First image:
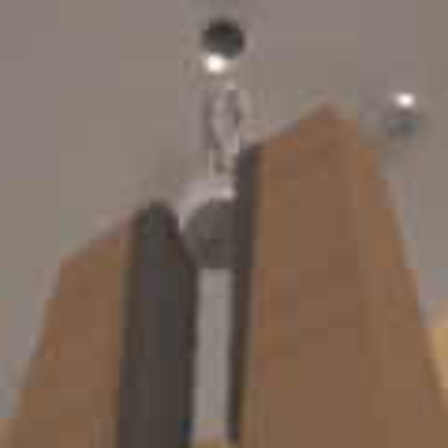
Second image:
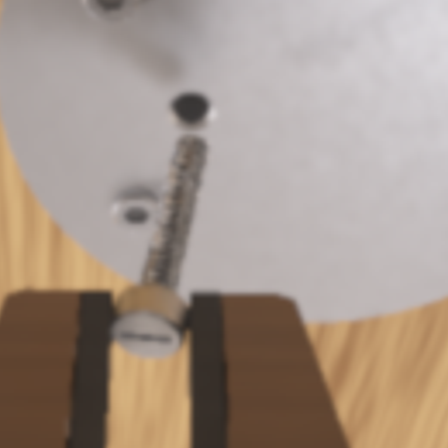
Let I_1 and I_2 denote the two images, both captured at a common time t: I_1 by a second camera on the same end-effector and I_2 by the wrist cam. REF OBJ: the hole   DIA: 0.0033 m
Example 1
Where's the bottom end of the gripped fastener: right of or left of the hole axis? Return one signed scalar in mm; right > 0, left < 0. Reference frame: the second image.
0

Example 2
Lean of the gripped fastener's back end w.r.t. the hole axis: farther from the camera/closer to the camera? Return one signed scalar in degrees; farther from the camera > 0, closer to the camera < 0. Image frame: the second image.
5

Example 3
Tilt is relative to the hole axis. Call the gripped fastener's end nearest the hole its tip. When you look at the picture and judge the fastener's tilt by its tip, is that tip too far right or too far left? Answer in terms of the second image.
The tip is too far right.

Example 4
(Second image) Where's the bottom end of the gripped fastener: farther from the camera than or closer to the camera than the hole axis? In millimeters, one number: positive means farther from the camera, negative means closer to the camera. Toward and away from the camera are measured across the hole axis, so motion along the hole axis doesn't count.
-1

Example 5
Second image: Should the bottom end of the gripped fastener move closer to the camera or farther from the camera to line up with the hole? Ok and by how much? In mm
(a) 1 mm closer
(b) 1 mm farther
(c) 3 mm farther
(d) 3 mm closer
b
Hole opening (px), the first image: (223, 44)
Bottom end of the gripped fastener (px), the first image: (224, 101)
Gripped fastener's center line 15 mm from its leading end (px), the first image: (224, 196)
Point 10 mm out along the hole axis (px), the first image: (210, 123)
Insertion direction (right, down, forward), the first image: [0.06, -0.50, 0.87]
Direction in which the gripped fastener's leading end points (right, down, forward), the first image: [-0.02, -0.34, 0.94]
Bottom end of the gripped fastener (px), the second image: (192, 145)
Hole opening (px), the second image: (191, 111)
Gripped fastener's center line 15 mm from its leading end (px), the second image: (159, 281)
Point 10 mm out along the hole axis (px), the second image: (192, 187)
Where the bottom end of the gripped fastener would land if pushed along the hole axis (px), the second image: (191, 101)
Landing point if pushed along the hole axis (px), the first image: (232, 55)

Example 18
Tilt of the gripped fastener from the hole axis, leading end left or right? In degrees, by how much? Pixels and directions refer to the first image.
3° left
